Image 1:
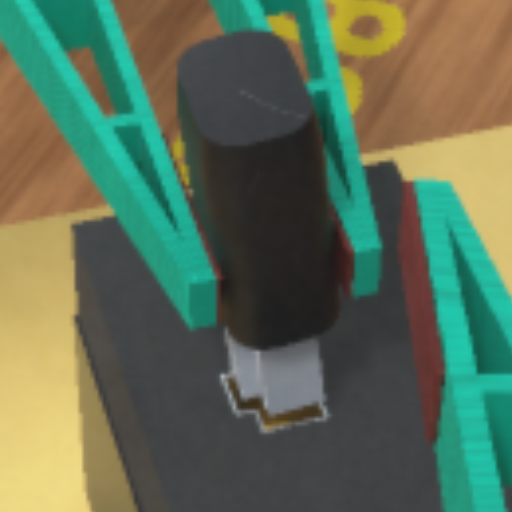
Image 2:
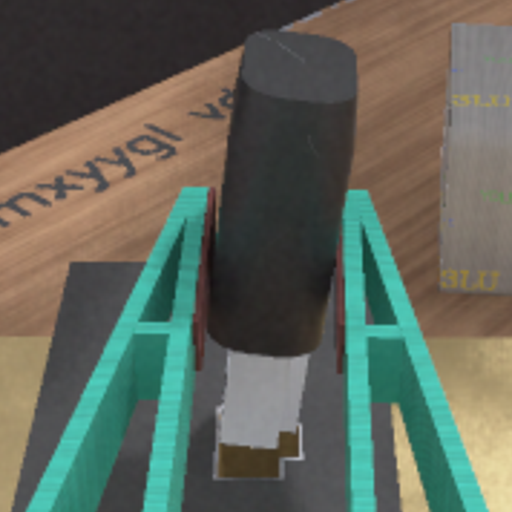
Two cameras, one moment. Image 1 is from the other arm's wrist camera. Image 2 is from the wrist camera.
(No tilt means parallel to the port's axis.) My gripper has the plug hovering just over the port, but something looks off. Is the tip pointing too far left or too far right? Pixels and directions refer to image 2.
Too far left.

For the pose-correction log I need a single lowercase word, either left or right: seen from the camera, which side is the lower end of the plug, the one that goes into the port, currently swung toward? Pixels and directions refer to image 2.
left

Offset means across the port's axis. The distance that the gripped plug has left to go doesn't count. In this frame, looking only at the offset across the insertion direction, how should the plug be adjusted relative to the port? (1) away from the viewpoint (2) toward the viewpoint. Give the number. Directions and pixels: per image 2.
2

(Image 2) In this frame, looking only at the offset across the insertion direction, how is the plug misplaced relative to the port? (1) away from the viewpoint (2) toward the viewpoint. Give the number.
1

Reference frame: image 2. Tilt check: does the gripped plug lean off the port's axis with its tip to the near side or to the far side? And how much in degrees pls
0 degrees
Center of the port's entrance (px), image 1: x=279, y=384
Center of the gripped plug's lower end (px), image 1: x=282, y=372
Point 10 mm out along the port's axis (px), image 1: x=281, y=326
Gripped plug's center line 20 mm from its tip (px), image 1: x=267, y=257
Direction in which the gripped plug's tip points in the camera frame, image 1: [0.11, 0.68, 0.73]
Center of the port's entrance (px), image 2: x=249, y=442
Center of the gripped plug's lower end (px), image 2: x=249, y=415
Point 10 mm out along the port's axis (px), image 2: x=249, y=375
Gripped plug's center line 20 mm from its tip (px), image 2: x=270, y=274
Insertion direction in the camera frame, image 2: [-0.02, 0.85, 0.52]
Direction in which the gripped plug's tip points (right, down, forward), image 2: [-0.14, 0.85, 0.51]
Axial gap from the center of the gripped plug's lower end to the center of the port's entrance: 3.2 mm
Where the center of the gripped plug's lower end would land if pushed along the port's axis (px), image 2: x=249, y=436
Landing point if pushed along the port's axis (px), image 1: x=281, y=390
